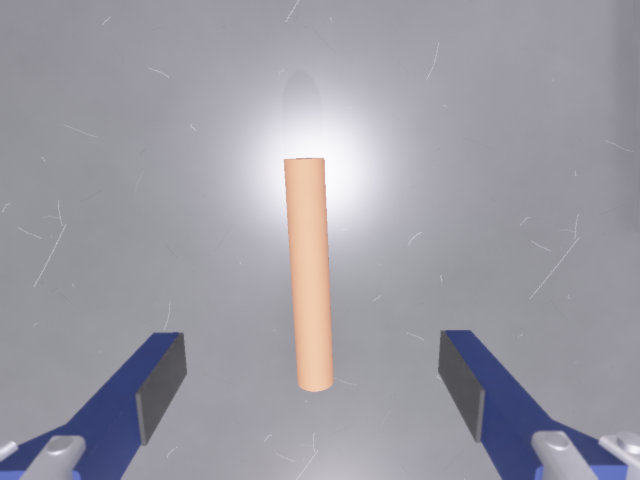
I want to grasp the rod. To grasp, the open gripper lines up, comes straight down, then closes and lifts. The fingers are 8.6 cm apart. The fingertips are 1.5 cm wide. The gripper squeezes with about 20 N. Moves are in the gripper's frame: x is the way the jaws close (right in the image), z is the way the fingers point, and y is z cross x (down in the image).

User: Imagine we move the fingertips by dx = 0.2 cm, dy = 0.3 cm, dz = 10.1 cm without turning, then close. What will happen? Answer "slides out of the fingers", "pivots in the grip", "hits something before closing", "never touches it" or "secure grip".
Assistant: secure grip

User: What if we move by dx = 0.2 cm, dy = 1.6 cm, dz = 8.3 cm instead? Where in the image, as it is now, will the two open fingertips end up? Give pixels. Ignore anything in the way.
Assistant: (239, 304) and (397, 303)

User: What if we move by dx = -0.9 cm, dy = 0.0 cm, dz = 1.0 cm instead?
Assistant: (168, 339) and (406, 337)
